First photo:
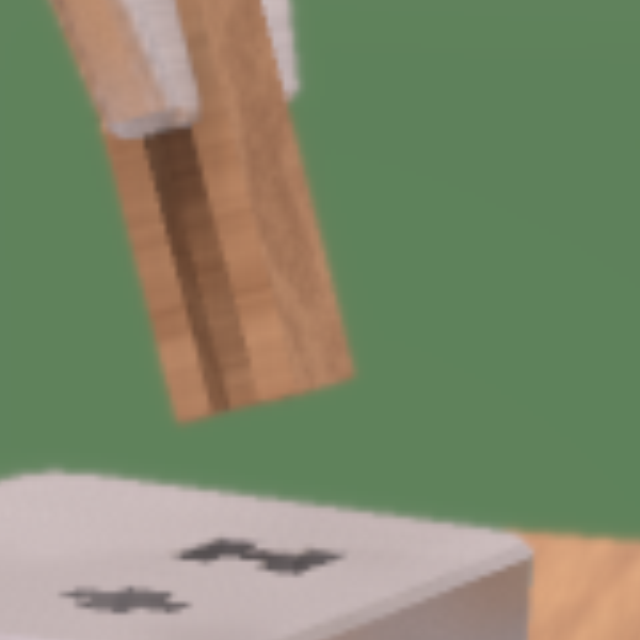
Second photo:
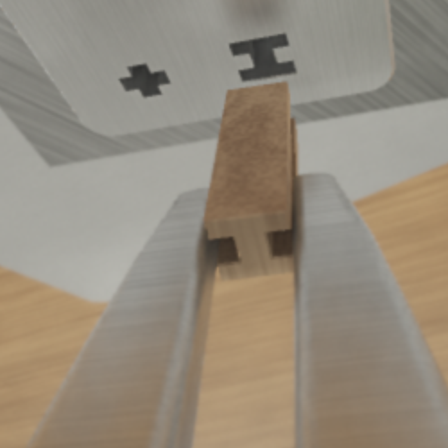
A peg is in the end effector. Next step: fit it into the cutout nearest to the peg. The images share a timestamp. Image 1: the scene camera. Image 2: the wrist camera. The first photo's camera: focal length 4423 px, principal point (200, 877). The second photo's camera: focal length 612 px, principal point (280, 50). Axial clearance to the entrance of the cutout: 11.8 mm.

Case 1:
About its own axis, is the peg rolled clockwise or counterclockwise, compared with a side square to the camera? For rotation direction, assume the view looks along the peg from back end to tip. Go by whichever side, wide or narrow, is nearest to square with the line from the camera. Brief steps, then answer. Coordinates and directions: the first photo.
Across its tip, its midline runs from (208, 415) to (327, 386)
Square to the camera, that would run from (200, 418) to (333, 384)
So it's rolled about 27° clockwise
Answer: Clockwise
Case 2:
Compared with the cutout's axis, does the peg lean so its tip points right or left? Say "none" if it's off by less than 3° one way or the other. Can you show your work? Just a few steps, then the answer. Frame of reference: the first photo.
Tip at (267, 401)
10 mm back along its center line: (234, 270)
If it were straight, that would be at (275, 267)
The difference has a component of 41.1 px left
At about 13.46 px/mm, that's 41.1 / 13.46 = 3.1 mm
Its back end leans asin(3.1 / 10) = 18° that way, so its tip points right
Answer: Right
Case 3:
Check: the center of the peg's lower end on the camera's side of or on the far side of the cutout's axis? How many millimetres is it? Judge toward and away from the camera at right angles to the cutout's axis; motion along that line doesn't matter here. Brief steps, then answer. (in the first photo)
The first photo: tip at (267, 401), cutout at (258, 554)
The second photo: tip at (263, 110), cutout at (263, 59)
Let g be the gap along the axis, d the offset away from the first photo's camera, and s the offset to the right in the first photo
s ≈ 0.0 mm
In the first photo it looks 11.5 mm out along the axis: 0.98 g + 0.18 d = 11.5
In the second photo it looks -0.6 mm across the axis (right is positive): 0.83 d + 0.56 s = -0.6
Solving: g = 11.9 mm, d = -0.7 mm
Answer: Camera's side, 0.7 mm
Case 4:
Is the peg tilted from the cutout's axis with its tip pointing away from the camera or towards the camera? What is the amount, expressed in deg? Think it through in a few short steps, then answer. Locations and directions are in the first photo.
If it were straight, the peg would be seen about 81° from end-on
It's seen about 89° from end-on
Its back end leans 89 - 81 = 8° away from the camera, so its tip points towards the camera
Answer: Towards, 8°
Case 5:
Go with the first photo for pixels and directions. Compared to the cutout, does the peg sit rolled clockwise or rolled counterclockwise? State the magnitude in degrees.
Clockwise, 2°
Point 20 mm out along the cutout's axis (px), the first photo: (274, 290)
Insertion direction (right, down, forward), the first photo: [-0.06, 0.97, 0.25]
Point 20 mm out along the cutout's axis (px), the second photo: (268, 148)
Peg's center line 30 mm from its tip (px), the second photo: (253, 237)
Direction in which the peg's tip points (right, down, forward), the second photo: [0.01, -0.45, 0.90]
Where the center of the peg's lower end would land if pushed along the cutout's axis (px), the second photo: (260, 60)
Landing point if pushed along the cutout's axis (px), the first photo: (257, 556)
